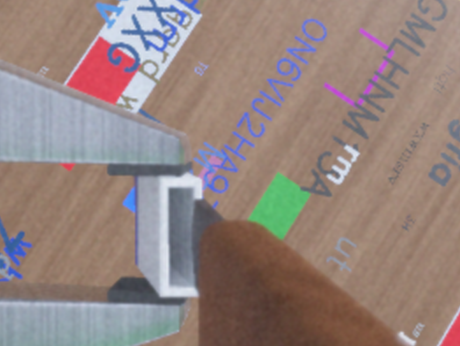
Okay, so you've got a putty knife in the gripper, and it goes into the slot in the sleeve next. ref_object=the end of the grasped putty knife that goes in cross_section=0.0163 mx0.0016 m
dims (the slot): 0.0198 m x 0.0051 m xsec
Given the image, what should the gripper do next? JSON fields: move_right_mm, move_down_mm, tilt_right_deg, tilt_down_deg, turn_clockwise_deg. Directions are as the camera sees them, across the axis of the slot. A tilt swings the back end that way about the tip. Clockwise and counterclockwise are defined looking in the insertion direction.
{"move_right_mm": -1.0, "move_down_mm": 1.4, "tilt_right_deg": 5, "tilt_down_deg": 0, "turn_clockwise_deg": 0}
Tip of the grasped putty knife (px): (193, 236)
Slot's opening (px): (181, 238)
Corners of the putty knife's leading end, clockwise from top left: (191, 223), (196, 223), (196, 249), (191, 249)
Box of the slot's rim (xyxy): [168, 187, 194, 289]
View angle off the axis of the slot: 14 degrees
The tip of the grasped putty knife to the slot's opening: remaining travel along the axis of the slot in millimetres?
Can't tell exactly from nearly end-on: about 3 to 24 mm. A side view would settle it.
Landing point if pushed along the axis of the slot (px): (186, 230)
